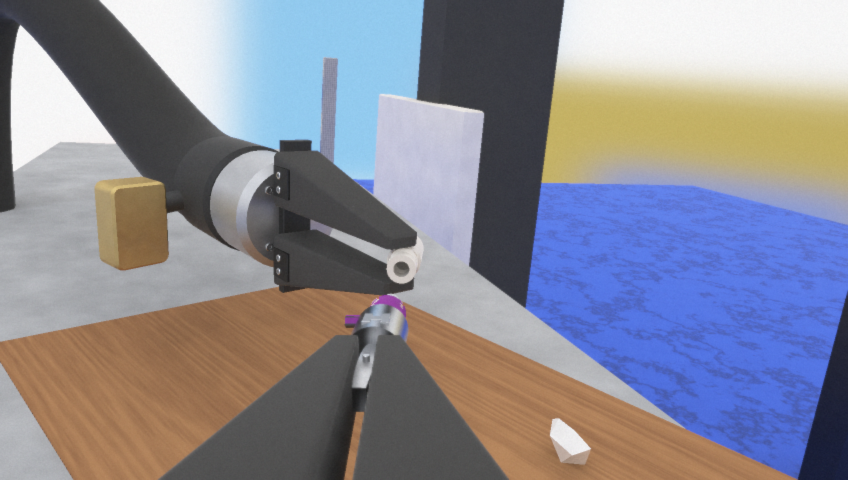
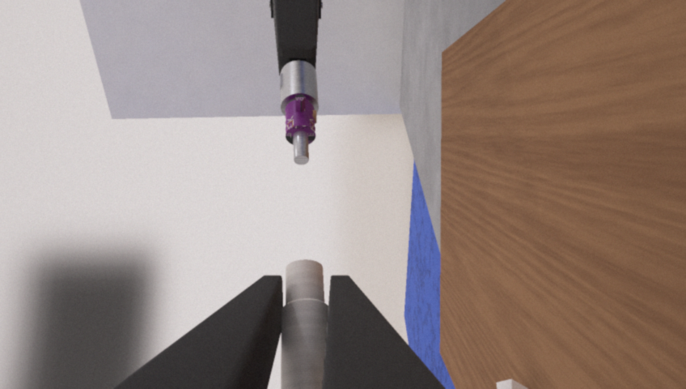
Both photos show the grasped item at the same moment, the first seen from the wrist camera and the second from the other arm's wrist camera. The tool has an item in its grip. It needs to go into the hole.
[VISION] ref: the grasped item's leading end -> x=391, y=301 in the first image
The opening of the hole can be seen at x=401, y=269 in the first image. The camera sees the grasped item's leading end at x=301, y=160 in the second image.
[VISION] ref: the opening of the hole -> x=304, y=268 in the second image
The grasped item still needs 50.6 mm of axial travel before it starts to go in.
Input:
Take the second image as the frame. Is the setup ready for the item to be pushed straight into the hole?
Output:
Yes. It's lined up and straight, so push it straight in.
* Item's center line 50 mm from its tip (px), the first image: x=375, y=350
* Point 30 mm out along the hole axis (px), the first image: x=395, y=286
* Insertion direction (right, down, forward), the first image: [0.04, -0.19, 0.98]
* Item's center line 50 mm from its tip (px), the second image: x=298, y=79
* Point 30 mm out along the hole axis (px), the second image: x=302, y=200
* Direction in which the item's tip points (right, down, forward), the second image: [0.07, 0.80, -0.59]
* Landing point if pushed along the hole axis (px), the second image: x=304, y=268
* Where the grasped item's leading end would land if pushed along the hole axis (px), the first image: x=401, y=269

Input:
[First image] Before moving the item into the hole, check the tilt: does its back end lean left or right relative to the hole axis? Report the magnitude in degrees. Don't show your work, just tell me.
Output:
0°
